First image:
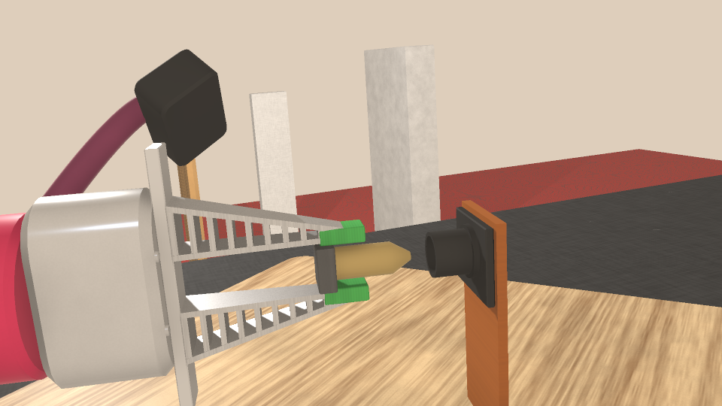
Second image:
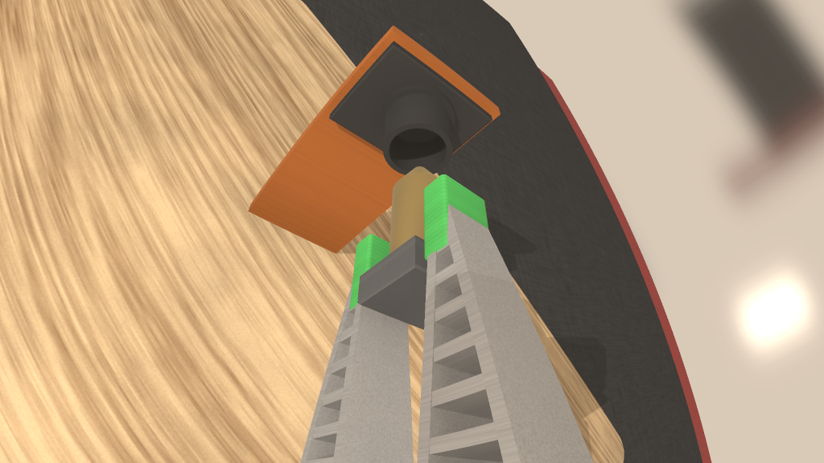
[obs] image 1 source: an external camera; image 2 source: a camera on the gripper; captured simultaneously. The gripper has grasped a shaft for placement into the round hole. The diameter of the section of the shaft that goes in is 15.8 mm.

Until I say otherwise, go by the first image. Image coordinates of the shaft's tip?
[410, 255]

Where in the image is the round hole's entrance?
[430, 254]

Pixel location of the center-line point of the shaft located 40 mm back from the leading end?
[328, 264]

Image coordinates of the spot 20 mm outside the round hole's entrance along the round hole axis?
[390, 259]

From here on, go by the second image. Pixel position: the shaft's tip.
[419, 171]

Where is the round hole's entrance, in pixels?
[417, 151]

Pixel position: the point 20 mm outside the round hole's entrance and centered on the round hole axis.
[417, 195]

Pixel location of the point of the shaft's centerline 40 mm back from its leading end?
[420, 281]

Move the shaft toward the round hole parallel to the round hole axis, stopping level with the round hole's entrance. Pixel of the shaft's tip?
[419, 150]

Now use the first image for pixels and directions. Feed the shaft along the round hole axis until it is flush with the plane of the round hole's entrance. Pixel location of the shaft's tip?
[430, 253]

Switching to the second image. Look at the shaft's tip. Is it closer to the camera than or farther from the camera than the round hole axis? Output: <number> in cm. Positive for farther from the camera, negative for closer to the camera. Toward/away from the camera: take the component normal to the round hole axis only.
0.0

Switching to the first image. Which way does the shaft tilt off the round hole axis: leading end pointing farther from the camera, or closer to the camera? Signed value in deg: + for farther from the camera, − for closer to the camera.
0

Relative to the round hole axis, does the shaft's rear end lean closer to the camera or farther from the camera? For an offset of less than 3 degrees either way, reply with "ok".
ok

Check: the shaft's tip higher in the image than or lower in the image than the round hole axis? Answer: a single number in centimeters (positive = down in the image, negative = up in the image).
-0.1

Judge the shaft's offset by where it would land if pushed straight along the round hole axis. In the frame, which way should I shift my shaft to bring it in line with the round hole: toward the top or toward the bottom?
bottom
